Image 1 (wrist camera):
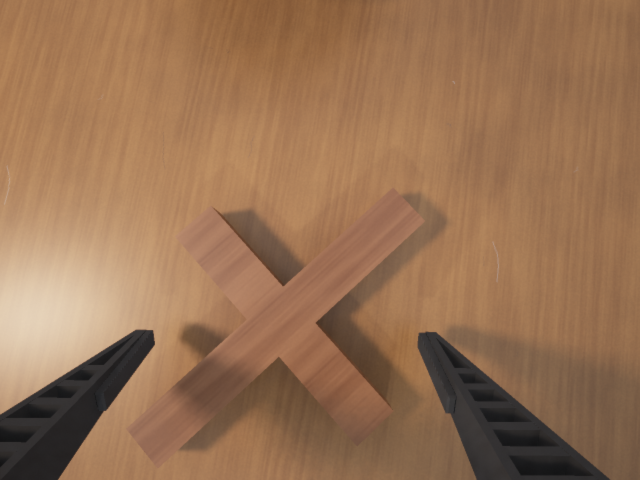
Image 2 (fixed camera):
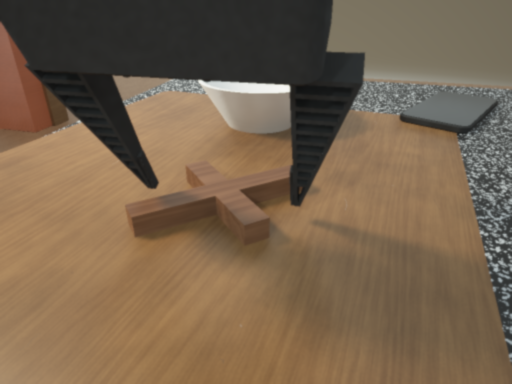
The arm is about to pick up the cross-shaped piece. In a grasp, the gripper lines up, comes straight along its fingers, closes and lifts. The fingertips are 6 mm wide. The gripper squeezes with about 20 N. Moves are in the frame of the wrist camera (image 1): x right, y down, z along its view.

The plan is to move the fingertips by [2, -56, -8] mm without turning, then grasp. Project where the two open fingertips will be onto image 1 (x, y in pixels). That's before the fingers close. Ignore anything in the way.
[149, 167] and [429, 169]

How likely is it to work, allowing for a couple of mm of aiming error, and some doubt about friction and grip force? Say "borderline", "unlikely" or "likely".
unlikely

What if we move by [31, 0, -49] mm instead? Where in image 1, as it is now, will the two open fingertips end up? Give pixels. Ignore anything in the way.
[200, 395] and [621, 399]

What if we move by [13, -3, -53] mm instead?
[106, 390] and [550, 393]
